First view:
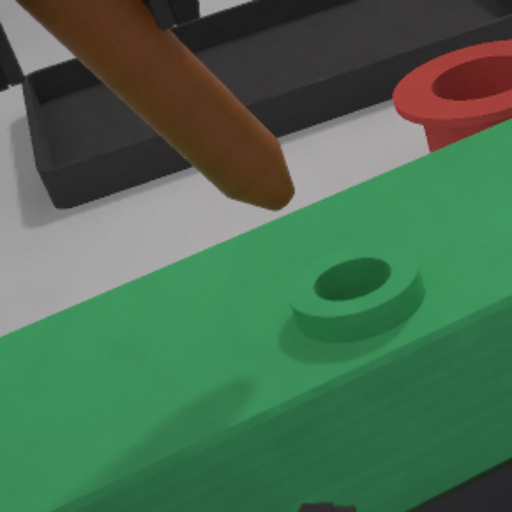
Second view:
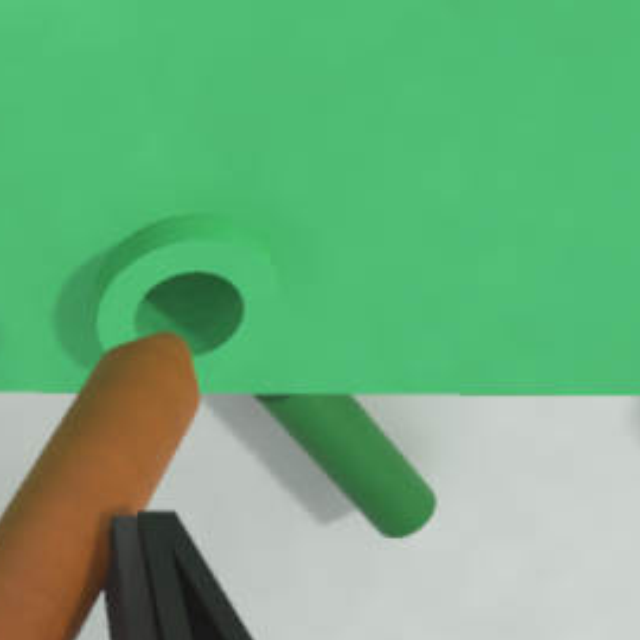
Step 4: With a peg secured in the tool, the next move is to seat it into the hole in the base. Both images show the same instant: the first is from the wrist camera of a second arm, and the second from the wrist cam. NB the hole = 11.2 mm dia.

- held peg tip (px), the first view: [282, 198]
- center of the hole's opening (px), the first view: [352, 278]
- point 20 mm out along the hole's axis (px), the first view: [311, 143]
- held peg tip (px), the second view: [168, 351]
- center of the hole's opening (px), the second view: [189, 316]
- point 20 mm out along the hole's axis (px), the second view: [217, 453]
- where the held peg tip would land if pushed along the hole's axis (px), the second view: [153, 271]
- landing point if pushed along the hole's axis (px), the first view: [308, 276]

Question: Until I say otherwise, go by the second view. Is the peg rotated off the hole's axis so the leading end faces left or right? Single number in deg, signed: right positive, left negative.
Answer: 24.6

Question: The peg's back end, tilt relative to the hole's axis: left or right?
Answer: left

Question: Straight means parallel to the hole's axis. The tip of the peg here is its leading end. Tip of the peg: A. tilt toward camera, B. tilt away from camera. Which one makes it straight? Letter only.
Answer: A

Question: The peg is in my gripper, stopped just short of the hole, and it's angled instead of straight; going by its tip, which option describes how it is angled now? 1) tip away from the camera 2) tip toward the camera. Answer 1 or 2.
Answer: 1

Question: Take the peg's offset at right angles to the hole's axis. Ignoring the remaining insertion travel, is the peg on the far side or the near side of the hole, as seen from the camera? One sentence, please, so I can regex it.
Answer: It is on the near side.

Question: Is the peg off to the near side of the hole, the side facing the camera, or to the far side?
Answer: near
